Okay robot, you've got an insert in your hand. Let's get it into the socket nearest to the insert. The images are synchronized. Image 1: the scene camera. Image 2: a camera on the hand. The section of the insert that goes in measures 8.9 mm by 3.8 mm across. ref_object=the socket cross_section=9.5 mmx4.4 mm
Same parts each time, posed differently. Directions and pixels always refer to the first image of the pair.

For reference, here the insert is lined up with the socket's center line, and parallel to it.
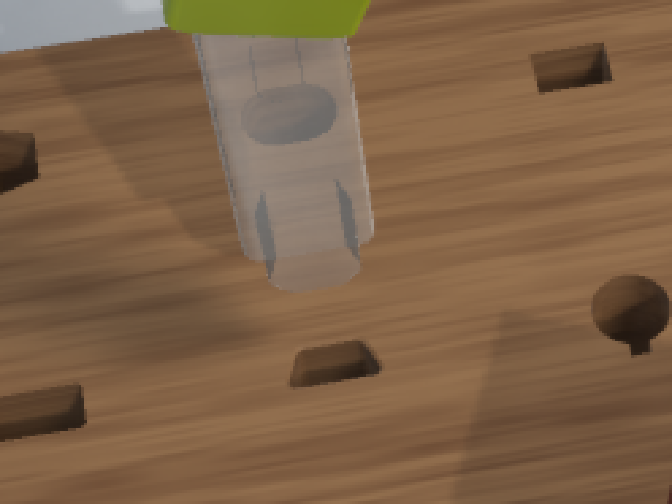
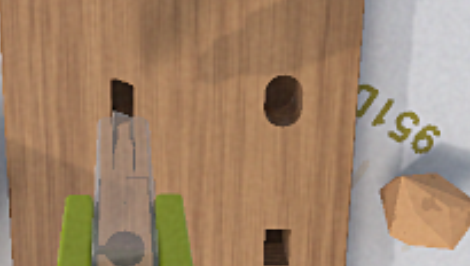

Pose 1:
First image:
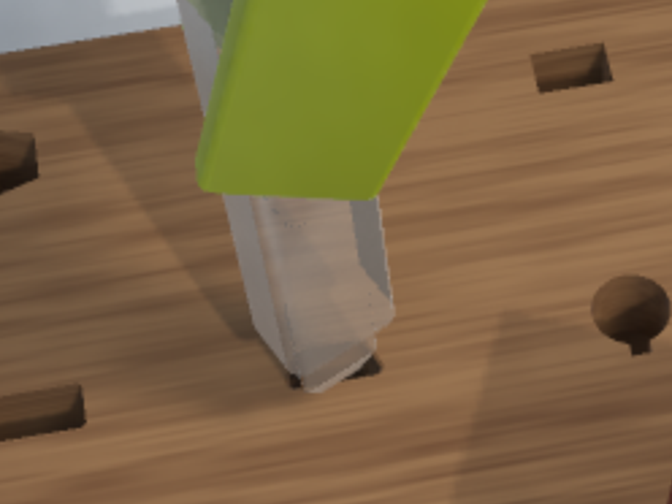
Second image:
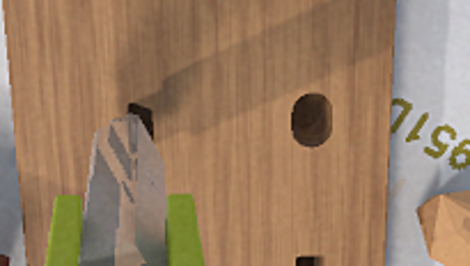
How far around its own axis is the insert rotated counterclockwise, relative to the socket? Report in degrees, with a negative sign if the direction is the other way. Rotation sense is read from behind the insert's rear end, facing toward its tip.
26
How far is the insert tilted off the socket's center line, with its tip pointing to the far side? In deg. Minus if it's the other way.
1
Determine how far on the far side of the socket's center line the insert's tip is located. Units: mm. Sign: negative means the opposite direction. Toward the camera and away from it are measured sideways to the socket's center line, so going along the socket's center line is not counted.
-2.0
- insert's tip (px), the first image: [334, 373]
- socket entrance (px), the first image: [332, 361]
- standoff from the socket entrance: 0.9 mm
